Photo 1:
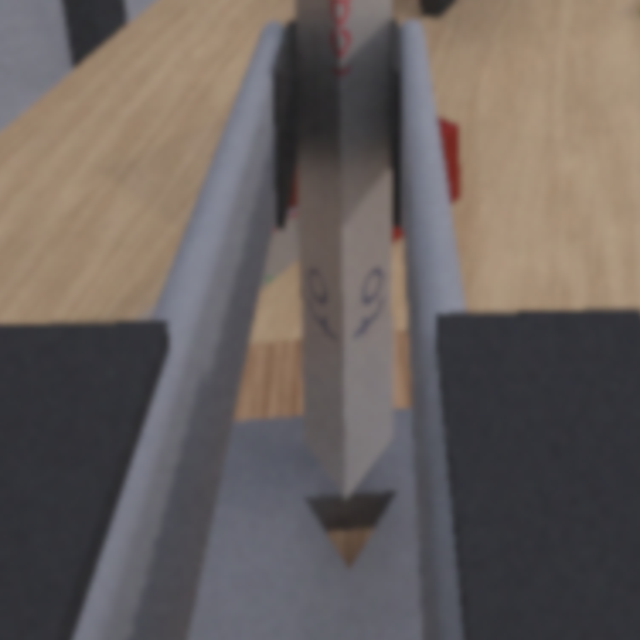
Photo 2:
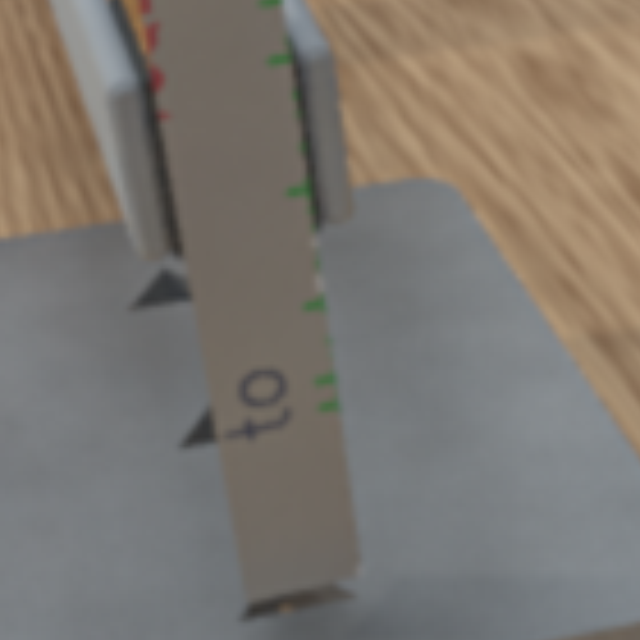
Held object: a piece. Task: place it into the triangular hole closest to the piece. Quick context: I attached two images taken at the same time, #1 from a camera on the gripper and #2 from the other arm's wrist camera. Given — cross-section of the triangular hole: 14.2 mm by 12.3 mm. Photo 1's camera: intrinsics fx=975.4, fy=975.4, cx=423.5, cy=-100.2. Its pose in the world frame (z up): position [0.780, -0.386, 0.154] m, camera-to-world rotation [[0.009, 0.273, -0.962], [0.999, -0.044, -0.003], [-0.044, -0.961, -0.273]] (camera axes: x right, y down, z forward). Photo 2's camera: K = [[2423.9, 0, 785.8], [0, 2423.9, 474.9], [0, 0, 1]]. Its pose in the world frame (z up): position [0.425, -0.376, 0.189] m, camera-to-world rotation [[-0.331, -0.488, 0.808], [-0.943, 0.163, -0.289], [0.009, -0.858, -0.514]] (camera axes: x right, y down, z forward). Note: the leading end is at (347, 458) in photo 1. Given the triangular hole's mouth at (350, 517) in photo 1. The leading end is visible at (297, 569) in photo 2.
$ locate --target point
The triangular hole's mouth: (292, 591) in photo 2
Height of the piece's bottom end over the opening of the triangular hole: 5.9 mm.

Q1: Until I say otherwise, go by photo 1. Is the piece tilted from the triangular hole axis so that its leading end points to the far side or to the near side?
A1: Near side
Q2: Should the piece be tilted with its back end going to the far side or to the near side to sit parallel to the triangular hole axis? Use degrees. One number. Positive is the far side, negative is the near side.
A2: -5
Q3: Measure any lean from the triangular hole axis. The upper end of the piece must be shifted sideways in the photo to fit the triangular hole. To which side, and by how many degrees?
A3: Left, 3°
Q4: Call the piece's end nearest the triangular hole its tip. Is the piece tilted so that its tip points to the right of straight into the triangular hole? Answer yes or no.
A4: no
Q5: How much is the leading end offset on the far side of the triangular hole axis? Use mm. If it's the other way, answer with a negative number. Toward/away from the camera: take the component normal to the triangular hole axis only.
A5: 5
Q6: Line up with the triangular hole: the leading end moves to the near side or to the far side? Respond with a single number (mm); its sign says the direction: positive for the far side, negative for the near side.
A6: -5
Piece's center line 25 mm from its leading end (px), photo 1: (345, 303)
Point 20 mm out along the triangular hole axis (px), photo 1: (341, 404)
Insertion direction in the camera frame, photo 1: [0.04, 0.96, 0.27]
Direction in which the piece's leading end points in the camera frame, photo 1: [0.00, 0.98, 0.17]
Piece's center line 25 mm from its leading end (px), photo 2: (269, 392)
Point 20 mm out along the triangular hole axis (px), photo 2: (275, 444)
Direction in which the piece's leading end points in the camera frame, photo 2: [0.00, 0.80, 0.61]
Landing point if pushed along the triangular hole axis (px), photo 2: (302, 611)
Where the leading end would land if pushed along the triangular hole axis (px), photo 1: (349, 490)
